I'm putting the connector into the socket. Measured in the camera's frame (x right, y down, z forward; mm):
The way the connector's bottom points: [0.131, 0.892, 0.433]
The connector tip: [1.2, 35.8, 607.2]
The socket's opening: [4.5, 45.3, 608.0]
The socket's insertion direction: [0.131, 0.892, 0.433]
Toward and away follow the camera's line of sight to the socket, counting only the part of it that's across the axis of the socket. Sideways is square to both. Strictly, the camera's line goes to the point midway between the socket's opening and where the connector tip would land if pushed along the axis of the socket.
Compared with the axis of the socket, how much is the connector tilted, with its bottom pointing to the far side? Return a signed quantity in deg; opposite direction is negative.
0
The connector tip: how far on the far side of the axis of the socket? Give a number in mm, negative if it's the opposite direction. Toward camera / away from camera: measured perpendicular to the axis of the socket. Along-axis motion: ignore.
3.5
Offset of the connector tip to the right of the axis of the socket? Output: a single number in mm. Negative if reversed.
-1.9
